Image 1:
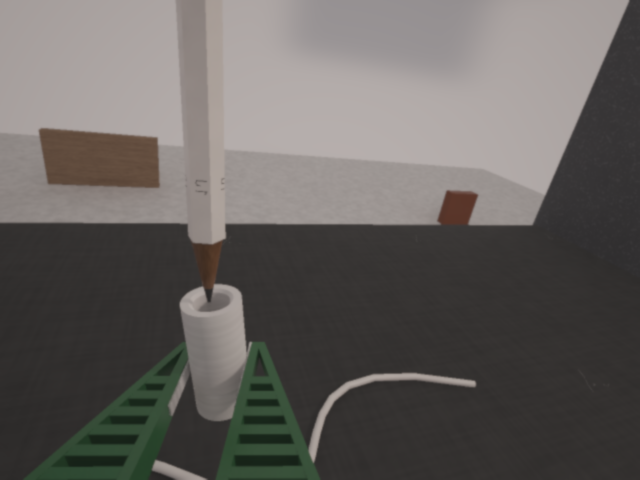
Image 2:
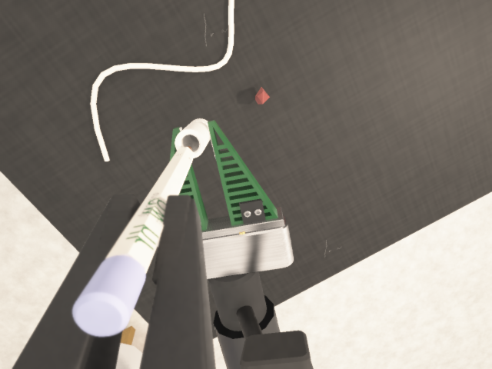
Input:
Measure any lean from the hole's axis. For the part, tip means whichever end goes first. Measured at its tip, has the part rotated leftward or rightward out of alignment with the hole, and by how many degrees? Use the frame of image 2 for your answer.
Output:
Leftward, 4°

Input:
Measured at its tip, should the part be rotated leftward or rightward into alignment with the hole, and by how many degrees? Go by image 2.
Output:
Rightward, 4°

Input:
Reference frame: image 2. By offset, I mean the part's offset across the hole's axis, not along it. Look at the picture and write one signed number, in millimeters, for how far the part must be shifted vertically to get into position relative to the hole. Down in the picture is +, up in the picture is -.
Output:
-2 mm
